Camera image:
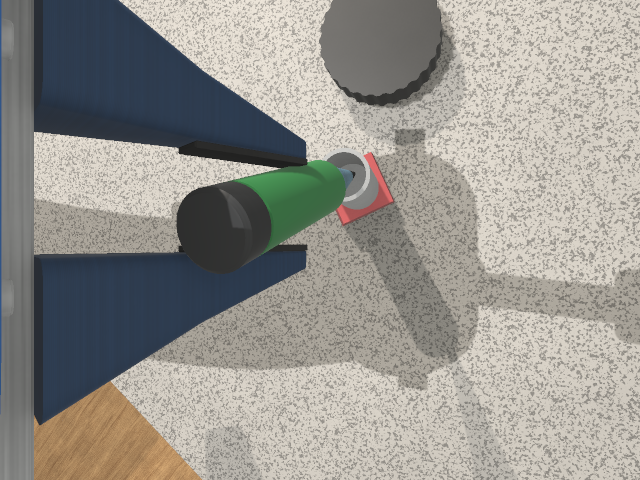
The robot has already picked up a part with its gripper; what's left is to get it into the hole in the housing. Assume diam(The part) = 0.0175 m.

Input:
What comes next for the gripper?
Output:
Tilt the part's back end 9° right and 15° up in the image, pivoting on its leading end. Shift the part 4 mm left. Then slide it straight in.
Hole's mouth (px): (343, 174)
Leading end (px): (353, 173)
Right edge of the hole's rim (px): (365, 174)
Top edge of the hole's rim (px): (343, 152)
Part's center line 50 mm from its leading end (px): (304, 193)
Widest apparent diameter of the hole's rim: 46 px
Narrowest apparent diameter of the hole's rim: 44 px
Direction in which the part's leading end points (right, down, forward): [0.36, -0.26, 0.90]
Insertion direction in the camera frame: [0.21, 0.00, 0.98]
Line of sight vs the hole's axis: 13°
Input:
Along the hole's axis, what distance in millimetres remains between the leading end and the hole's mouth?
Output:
Unclear from nearly end-on: probably 0 to 7 mm. A look from the side would help.
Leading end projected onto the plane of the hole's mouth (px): (353, 174)
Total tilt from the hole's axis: 18°
